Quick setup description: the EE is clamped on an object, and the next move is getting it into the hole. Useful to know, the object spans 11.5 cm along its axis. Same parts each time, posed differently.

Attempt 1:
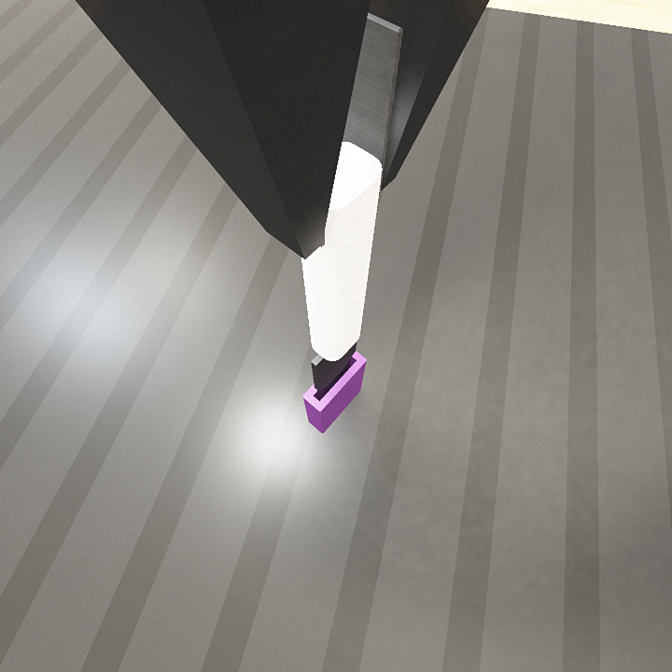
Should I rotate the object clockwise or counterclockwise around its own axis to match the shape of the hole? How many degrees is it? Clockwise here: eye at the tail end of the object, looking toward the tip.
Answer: 0.0°
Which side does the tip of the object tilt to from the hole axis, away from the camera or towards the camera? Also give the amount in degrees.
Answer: 0.0°
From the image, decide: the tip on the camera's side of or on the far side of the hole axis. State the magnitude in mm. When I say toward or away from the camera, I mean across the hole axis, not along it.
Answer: 0.0 mm
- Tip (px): x=335, y=375
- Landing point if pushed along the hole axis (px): x=335, y=377

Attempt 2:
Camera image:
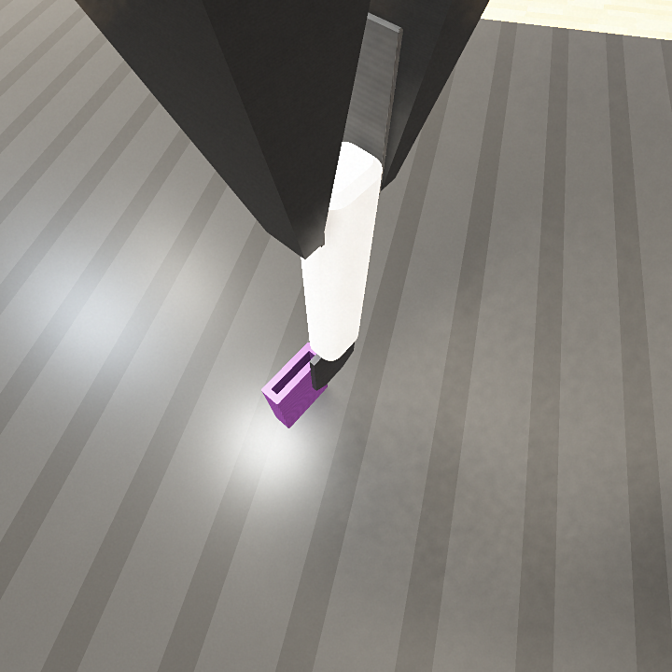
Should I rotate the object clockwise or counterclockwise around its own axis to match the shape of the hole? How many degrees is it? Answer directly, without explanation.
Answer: 0.0°
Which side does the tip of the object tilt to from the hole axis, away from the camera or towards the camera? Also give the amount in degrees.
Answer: 1.6° away
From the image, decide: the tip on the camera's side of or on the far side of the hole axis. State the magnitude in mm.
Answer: 8.4 mm to the camera's side
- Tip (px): x=333, y=375
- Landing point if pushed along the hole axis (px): x=333, y=381

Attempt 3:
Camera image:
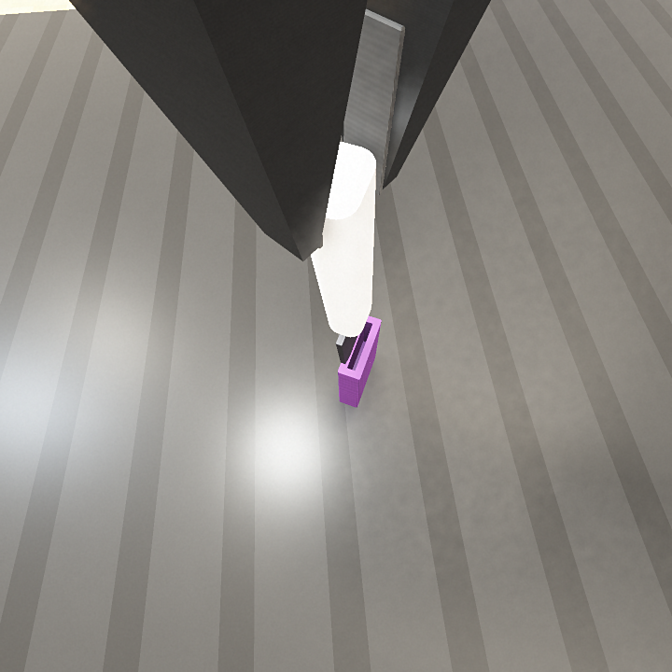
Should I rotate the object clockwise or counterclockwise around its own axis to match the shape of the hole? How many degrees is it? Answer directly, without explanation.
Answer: 1.5° counterclockwise
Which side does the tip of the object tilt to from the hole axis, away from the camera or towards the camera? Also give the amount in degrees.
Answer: 9.0° away
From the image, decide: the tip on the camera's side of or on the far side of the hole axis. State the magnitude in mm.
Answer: 1.0 mm to the camera's side
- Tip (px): x=353, y=343
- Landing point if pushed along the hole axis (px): x=353, y=346

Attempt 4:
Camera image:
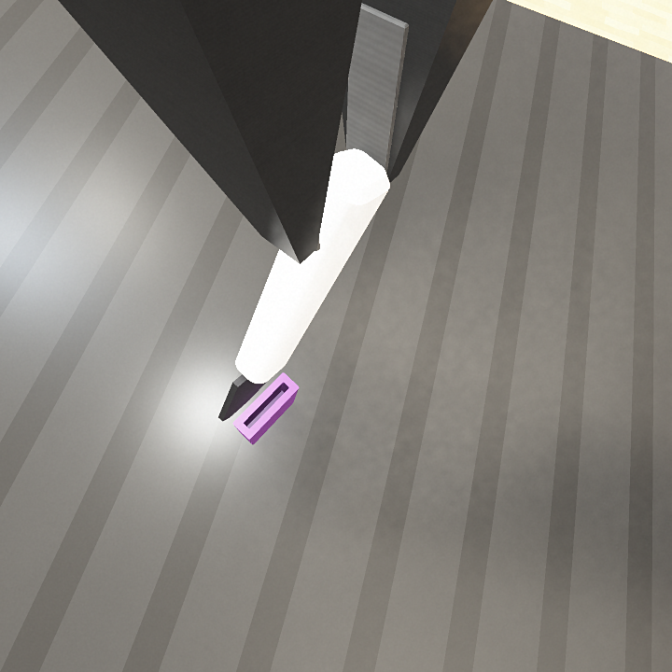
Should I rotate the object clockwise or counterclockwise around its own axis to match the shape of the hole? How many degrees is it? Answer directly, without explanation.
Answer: 0.3° clockwise
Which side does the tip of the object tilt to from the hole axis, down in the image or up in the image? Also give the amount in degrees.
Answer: 16.2° down
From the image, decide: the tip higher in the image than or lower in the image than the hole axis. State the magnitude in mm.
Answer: 4.2 mm lower
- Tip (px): x=238, y=407
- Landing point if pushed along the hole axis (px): x=241, y=413

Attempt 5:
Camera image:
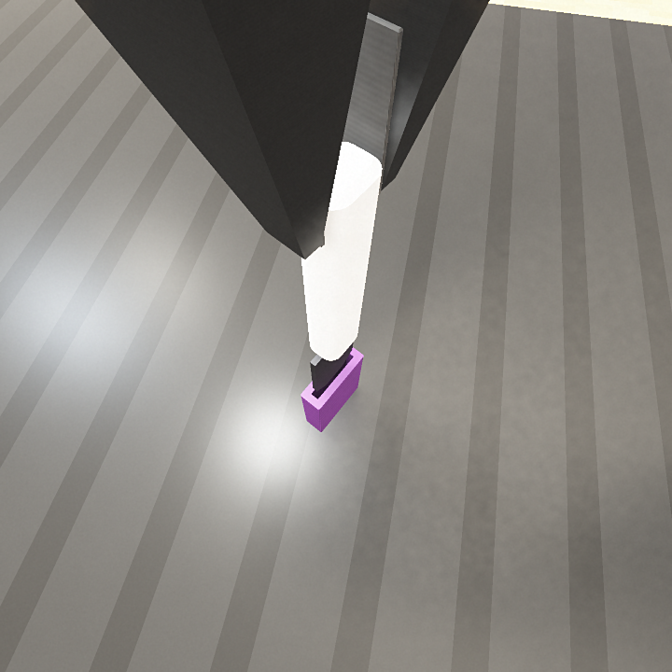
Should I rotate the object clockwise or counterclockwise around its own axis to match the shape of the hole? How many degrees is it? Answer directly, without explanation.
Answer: 0.0°
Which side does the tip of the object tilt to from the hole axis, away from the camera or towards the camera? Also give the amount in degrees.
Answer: 0.1° away
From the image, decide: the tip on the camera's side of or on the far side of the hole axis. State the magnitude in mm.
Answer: 0.1 mm to the camera's side
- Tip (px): x=332, y=374
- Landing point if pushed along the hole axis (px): x=332, y=375

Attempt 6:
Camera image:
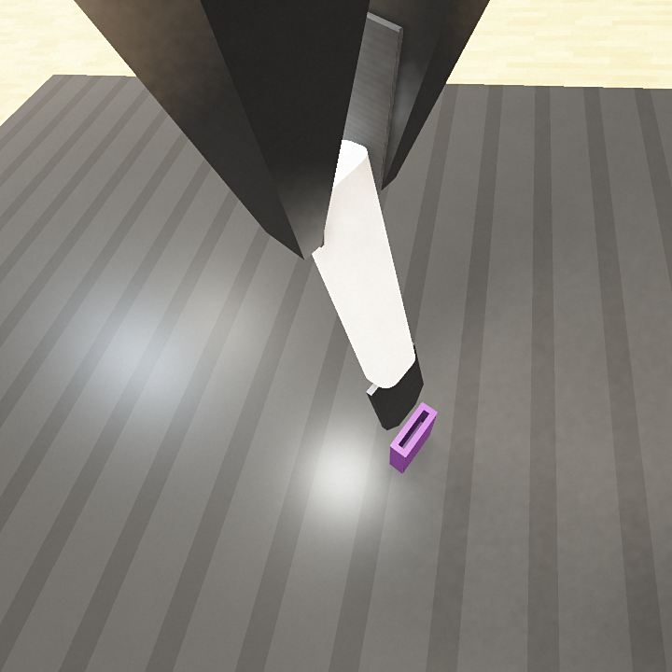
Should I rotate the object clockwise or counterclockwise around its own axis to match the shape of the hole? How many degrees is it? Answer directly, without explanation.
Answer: 1.7° counterclockwise
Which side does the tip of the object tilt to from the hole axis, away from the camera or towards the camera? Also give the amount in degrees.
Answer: 4.0° towards
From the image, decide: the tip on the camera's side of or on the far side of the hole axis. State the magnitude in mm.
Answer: 15.8 mm to the camera's side
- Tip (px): x=406, y=414
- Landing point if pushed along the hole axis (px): x=400, y=454
